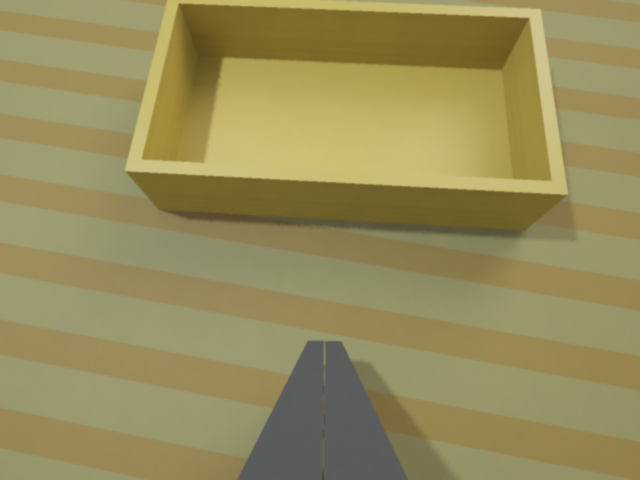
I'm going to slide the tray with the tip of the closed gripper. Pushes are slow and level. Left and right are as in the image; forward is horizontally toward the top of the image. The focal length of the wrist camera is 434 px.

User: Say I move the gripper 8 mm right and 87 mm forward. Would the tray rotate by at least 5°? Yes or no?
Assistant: No

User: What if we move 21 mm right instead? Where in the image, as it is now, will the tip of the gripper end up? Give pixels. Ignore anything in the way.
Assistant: (400, 359)
